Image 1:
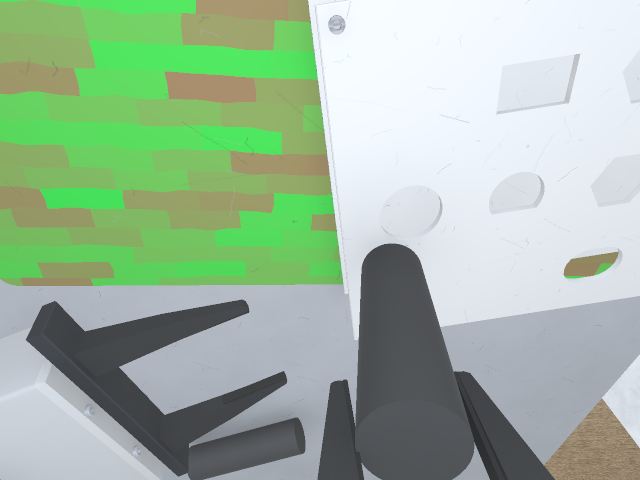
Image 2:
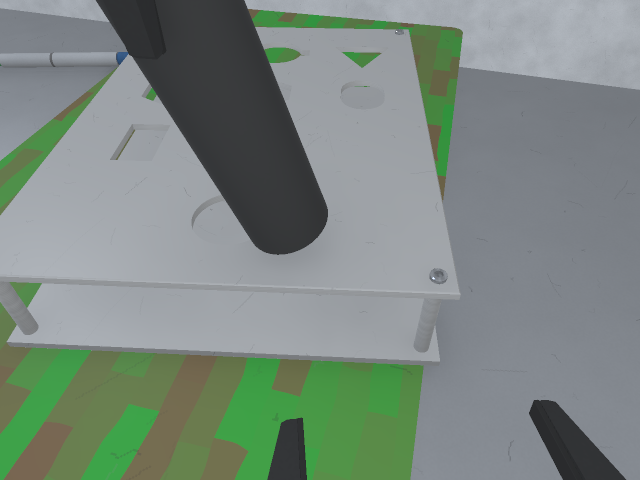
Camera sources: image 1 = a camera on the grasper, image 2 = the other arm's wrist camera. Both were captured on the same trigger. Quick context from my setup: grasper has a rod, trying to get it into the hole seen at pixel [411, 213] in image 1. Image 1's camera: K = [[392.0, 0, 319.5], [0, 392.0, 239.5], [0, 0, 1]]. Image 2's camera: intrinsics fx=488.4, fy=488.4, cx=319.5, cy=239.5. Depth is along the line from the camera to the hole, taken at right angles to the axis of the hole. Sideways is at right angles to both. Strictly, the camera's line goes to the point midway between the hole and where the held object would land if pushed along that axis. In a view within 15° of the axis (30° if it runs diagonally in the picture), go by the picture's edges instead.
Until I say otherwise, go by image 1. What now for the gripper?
Swing the rod's back end 4° right and 17° away from the camera, pivoting on its leading end. Move the rod 16.0 mm right and 15.2 mm towards the camera. Then guide it straight in.
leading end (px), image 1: (391, 271)
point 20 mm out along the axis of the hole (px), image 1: (427, 243)
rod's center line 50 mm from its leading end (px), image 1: (401, 348)
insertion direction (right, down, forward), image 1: [-0.09, -0.56, 0.82]
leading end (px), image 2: (287, 220)
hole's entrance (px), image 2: (231, 217)
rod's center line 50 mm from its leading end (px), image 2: (211, 73)
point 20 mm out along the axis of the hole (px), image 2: (221, 165)
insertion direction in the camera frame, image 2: [0.00, 0.72, 0.70]
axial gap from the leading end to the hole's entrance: 9.0 mm
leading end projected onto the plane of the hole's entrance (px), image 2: (289, 242)
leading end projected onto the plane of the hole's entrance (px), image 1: (386, 257)
